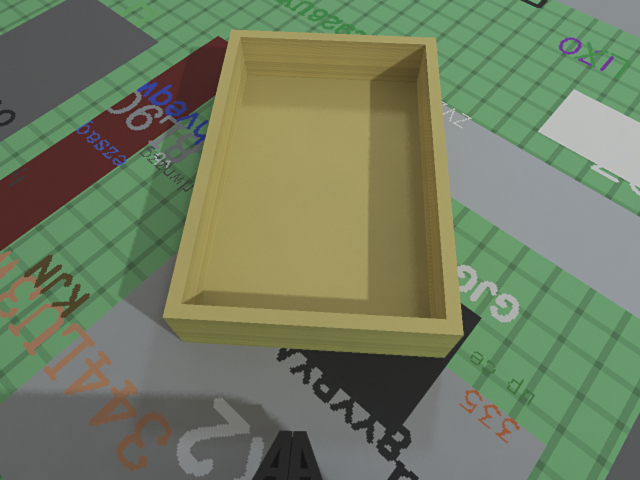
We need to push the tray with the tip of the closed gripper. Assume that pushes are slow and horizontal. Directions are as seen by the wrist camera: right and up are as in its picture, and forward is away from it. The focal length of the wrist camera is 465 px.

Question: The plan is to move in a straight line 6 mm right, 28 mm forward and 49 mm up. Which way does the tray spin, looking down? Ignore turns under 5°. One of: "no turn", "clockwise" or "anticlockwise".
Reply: no turn
